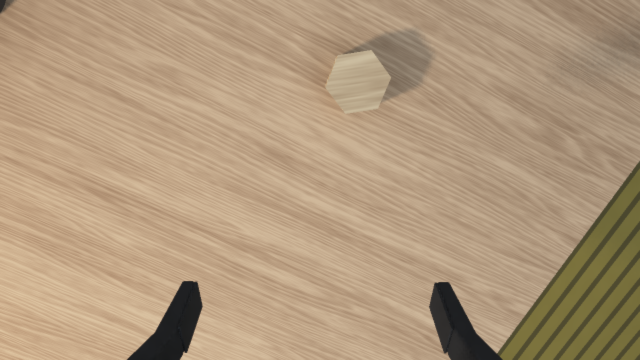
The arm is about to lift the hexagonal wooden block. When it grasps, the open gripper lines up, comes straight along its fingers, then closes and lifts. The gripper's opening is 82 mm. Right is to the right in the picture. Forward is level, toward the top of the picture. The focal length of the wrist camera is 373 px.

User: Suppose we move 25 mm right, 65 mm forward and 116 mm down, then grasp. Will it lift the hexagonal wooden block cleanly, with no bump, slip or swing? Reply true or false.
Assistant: true

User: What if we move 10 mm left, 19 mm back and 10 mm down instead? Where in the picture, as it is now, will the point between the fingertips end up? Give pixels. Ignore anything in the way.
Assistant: [289, 322]

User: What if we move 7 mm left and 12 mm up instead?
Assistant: [293, 314]

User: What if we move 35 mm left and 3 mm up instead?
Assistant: [213, 300]
